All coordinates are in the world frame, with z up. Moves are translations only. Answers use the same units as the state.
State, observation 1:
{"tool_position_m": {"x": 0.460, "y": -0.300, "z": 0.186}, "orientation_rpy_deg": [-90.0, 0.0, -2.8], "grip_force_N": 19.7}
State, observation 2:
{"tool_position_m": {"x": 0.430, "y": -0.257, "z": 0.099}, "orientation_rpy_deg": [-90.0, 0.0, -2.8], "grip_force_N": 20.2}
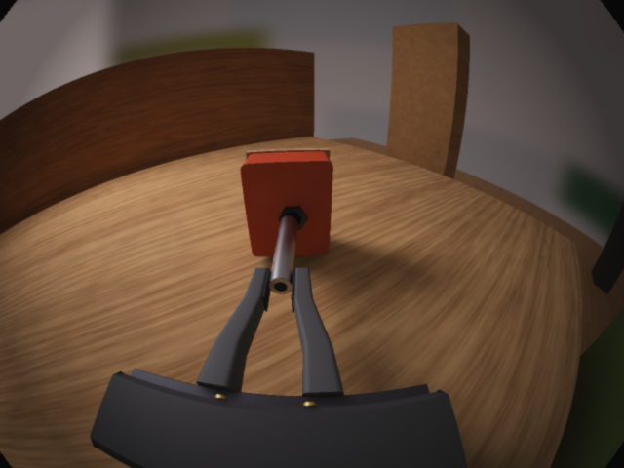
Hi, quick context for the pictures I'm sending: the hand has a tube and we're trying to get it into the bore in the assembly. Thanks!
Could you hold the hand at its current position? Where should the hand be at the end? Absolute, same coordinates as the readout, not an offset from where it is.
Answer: {"x": 0.430, "y": -0.257, "z": 0.099}

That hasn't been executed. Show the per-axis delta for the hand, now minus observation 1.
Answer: {"x": -0.030, "y": 0.043, "z": -0.087}

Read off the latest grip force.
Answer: 20.2 N
